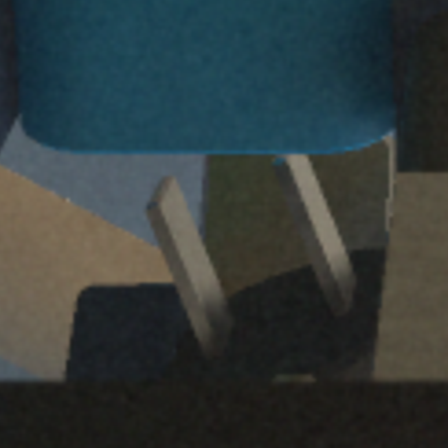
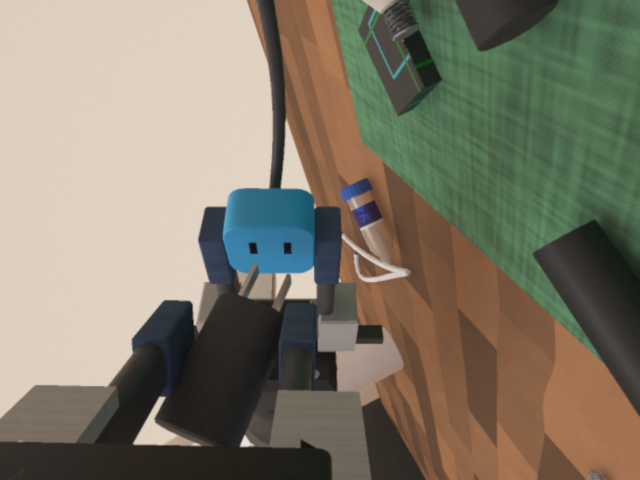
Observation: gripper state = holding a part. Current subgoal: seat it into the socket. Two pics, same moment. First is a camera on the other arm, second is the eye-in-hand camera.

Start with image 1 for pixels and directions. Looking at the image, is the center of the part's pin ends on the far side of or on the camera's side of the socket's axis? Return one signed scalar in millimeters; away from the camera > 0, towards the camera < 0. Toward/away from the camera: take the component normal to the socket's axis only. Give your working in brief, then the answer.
Tip at (220, 167), socket at (235, 64)
Gap along the axis ≈ 9.8 mm
Pushed straight in, it lands at (217, 68)
Its miss has a component of 2.6 px towards the camera
Scale that way ≈ 4.31 px/mm
Offset = 2.6 / 4.31 = 0.6 mm
=> -0.6
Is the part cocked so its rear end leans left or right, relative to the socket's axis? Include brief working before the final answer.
Tip at (220, 167)
10 mm back along its center line: (259, 262)
If it were straight, that would be at (224, 265)
The difference has a component of 35.7 px right
At about 10.74 px/mm, that's 35.7 / 10.74 = 3.3 mm
Its rear end leans asin(3.3 / 10) = 19° that way, so its tip points left
=> right
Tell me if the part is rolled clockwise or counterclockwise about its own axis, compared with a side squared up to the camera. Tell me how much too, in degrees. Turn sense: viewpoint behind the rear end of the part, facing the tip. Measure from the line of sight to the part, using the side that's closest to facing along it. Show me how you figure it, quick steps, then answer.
Across its tip, its midline runs from (151, 191) to (291, 143)
Square to the camera, that would run from (149, 201) to (291, 134)
So it's rolled about 19° counterclockwise
=> counterclockwise, 19 degrees
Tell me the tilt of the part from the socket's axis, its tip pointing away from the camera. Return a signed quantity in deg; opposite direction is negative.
7
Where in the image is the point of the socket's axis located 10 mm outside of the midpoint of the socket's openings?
(238, 164)
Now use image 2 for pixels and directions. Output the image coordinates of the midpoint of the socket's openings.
(270, 248)
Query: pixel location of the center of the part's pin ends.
(273, 272)
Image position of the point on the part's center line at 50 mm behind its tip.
(209, 408)
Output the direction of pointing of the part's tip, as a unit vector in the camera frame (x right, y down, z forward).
[0.34, -0.80, 0.49]
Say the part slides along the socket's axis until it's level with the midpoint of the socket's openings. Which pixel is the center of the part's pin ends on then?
(274, 249)
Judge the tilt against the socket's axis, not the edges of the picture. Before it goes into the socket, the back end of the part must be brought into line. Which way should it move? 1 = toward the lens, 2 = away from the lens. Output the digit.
1
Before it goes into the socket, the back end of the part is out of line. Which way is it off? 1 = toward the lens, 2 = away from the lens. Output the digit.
2
